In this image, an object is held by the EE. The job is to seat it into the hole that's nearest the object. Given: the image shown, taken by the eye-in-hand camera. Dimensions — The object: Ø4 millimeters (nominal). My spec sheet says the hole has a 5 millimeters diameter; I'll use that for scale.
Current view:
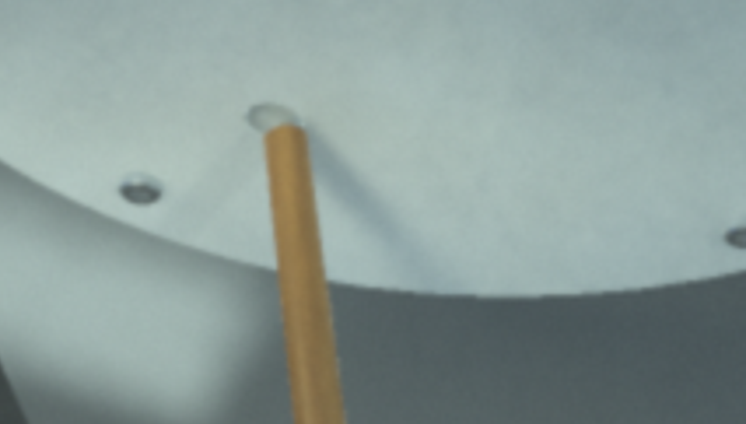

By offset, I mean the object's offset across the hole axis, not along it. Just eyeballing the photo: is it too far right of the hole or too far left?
It's too far right.
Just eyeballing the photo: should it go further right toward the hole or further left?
It should go further left.
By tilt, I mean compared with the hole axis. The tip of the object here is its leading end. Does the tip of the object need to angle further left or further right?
Further right
